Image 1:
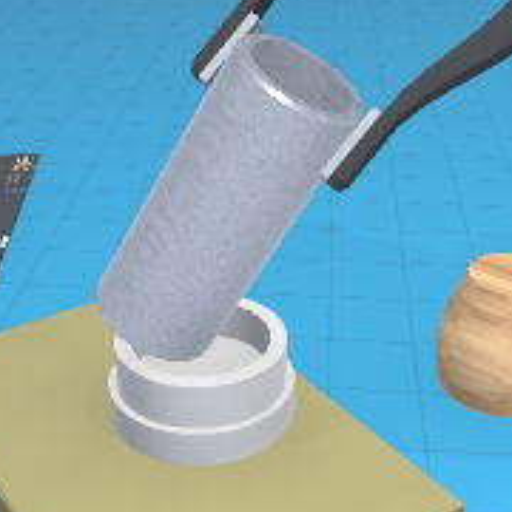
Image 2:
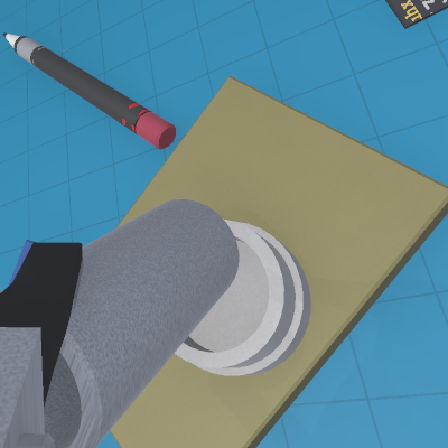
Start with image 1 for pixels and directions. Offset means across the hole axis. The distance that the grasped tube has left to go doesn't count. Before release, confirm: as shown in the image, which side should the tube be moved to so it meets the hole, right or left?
Right
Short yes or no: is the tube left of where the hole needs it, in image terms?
Yes
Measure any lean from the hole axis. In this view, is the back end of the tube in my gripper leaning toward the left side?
No
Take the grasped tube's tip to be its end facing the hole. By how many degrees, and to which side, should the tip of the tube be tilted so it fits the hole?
27° to the right
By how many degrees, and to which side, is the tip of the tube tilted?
27° to the left
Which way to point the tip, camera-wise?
Toward the camera.
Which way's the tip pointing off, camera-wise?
Away from the camera.
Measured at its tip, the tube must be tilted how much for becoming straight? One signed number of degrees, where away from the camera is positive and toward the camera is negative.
-11°
